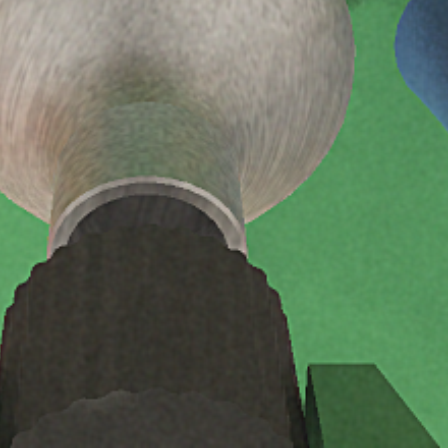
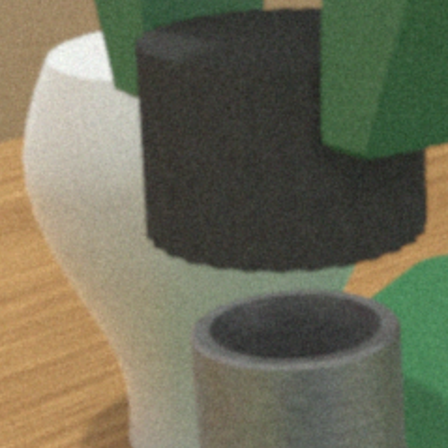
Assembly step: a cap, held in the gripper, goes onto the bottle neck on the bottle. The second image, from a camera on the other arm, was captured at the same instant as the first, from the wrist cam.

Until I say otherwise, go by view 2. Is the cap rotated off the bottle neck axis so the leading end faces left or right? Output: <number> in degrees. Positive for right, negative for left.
-1.5
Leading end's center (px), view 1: (145, 339)
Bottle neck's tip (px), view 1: (147, 261)
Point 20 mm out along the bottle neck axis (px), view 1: (146, 403)
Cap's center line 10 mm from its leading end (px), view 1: (146, 417)
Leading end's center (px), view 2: (285, 225)
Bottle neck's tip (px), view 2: (294, 325)
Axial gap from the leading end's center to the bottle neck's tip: 11.6 mm
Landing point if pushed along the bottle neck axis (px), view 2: (291, 325)
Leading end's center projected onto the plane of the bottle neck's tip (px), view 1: (145, 262)
